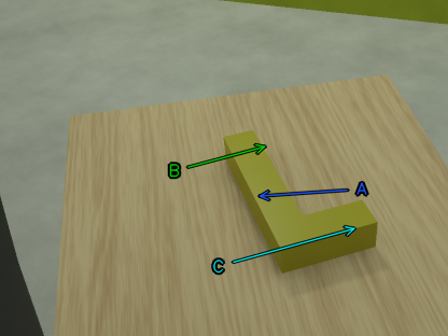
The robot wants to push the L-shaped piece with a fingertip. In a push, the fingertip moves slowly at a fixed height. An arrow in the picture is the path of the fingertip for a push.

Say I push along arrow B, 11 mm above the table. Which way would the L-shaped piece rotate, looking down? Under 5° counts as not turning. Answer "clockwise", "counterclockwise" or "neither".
clockwise
